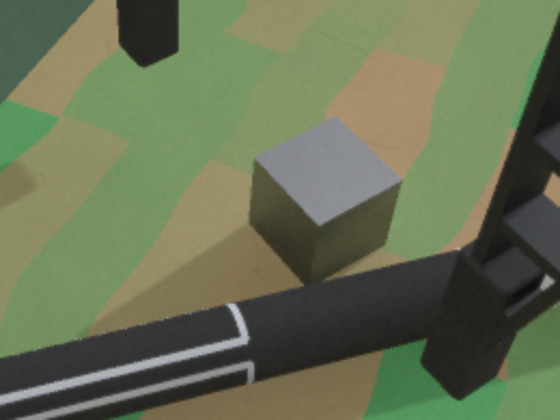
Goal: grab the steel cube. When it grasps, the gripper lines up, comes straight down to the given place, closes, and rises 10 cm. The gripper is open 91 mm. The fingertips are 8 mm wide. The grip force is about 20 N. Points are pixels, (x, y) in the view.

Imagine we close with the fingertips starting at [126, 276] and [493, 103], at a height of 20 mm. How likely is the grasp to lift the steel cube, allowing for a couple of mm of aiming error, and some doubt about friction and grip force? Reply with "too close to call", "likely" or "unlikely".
too close to call
